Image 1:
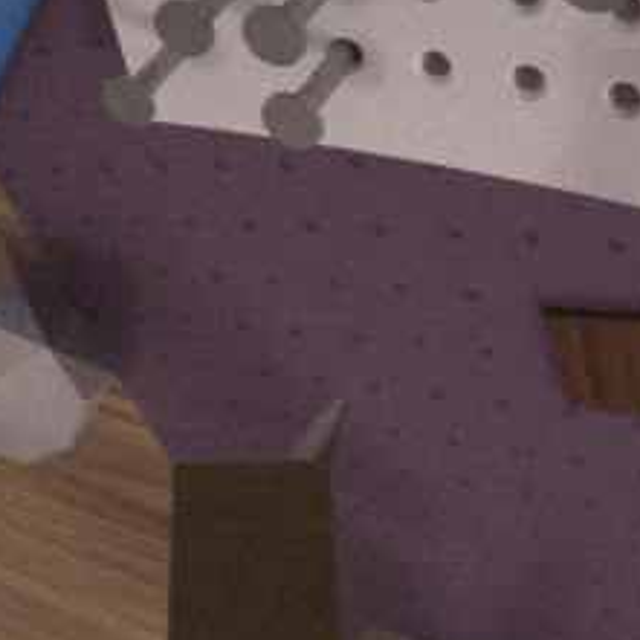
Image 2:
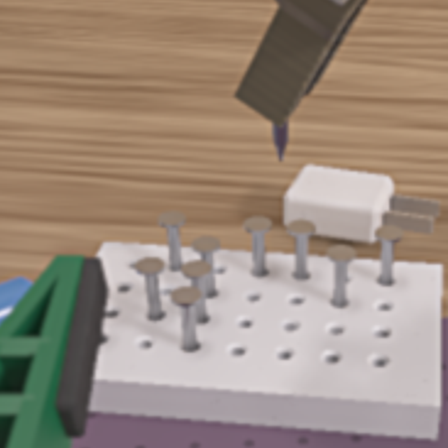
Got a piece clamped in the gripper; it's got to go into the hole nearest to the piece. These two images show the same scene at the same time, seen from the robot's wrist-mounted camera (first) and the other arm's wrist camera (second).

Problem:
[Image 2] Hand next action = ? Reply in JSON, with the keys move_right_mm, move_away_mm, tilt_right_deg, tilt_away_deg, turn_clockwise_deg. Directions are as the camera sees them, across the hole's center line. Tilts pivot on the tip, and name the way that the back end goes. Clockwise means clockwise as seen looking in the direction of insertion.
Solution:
{"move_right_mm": 0.1, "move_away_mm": 0.0, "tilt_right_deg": 0, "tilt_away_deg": 0, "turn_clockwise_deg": 0}
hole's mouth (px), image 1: (525, 81)
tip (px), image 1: (342, 399)
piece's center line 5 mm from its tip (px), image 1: (321, 435)
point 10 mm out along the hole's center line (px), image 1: (503, 121)
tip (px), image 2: (280, 161)
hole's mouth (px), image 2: (283, 353)
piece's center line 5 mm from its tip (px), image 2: (280, 142)
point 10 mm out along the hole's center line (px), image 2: (283, 324)
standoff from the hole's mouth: 60.2 mm
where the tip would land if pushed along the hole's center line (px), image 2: (283, 353)
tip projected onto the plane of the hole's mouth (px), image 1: (524, 81)
